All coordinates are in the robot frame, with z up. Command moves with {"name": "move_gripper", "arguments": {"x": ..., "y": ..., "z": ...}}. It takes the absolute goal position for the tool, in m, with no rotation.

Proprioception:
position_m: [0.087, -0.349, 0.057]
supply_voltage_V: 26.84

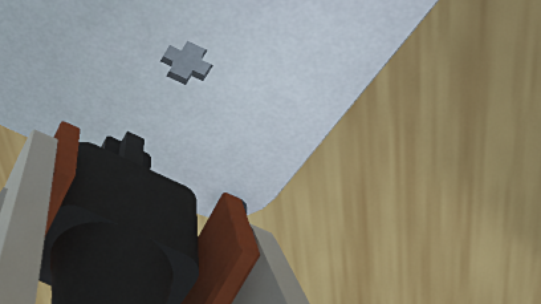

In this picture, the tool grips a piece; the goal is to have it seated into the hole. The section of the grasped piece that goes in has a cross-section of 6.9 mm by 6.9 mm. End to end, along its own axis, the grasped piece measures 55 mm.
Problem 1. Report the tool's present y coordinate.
-0.349 m
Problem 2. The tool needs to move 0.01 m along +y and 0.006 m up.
{"name": "move_gripper", "arguments": {"x": 0.087, "y": -0.339, "z": 0.063}}
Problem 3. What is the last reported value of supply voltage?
26.84 V
